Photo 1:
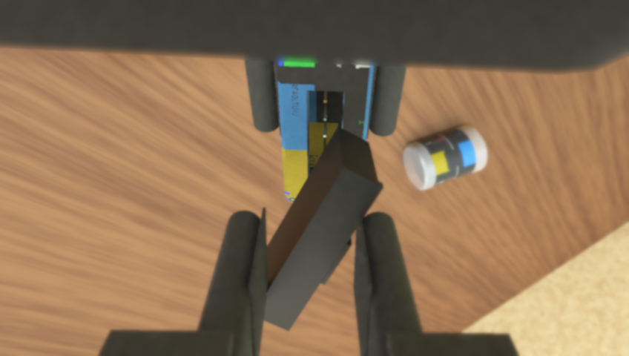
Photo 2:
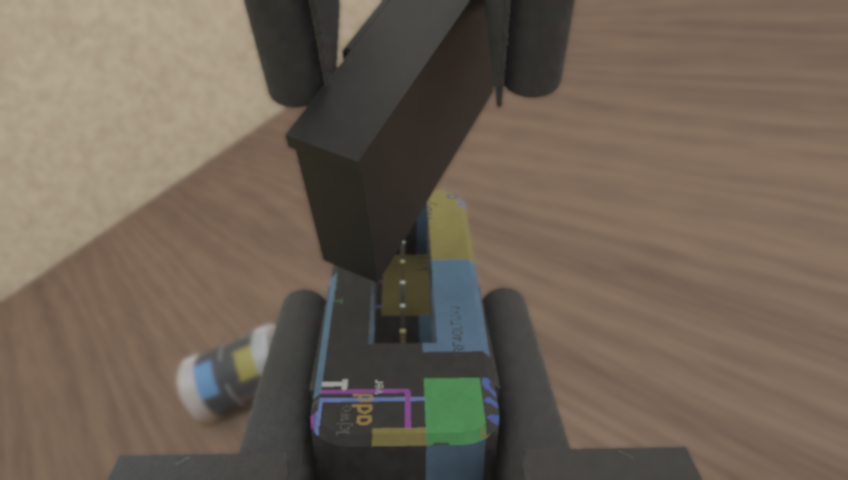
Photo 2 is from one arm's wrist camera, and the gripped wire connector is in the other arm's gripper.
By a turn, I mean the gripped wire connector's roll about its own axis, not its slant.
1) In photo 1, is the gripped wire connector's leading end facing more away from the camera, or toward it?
Away
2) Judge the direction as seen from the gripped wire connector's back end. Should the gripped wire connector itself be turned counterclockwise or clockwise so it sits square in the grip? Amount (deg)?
28° counterclockwise
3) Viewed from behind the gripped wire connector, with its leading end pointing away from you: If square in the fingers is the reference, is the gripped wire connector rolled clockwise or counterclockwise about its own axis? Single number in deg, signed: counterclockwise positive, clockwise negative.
-28
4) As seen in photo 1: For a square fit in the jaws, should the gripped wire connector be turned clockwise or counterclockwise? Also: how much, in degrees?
28° counterclockwise
